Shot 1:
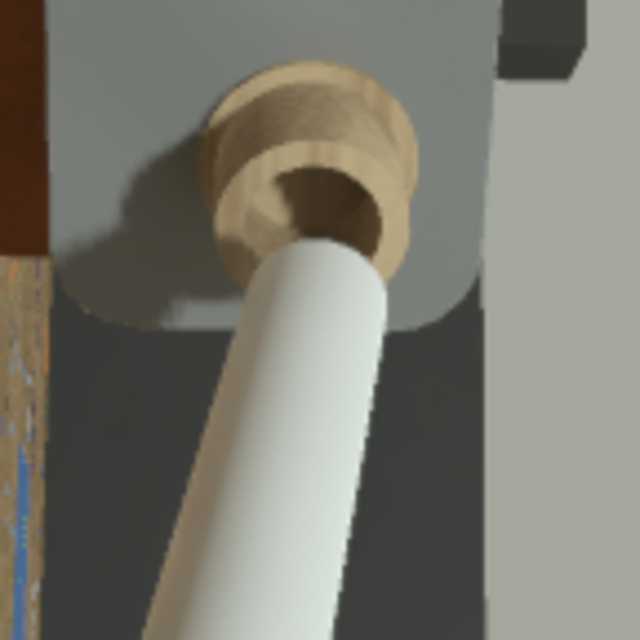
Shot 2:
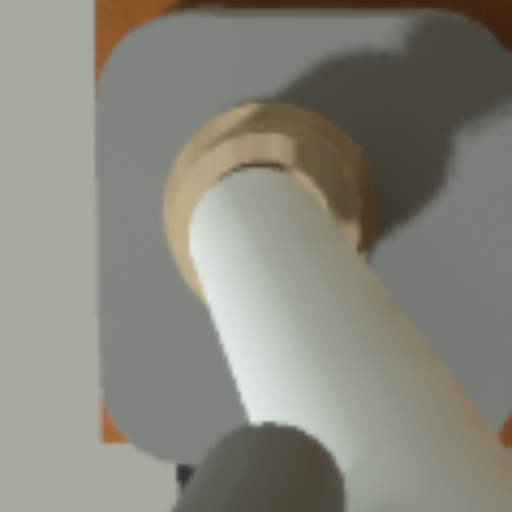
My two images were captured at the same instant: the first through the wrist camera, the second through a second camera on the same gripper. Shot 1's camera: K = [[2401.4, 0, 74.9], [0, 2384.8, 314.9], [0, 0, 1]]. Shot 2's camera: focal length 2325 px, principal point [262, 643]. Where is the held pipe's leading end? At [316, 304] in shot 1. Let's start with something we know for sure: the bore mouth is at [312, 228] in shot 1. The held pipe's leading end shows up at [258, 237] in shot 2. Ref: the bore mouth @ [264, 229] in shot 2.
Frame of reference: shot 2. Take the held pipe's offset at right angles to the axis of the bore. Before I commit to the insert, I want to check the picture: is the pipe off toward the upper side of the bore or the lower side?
It's off toward the upper side in the picture.

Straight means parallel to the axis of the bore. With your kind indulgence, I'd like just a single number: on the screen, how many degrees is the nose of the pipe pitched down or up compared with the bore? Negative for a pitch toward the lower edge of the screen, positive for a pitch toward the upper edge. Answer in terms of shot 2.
+2°

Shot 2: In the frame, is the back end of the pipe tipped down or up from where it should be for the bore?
down

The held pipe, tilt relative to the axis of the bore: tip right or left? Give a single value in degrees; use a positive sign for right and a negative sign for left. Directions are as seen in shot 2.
-8

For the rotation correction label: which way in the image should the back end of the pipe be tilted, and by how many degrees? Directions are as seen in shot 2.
Left, 8°
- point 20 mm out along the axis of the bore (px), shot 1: [318, 315]
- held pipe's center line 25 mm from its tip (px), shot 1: [289, 418]
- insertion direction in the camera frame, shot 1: [0.06, -0.46, 0.89]
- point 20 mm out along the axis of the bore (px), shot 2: [256, 254]
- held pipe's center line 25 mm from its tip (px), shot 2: [282, 282]
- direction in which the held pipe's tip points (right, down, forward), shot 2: [-0.09, -0.33, 0.94]
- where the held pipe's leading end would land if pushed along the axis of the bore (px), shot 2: [264, 219]
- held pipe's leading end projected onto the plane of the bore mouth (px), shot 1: [311, 237]
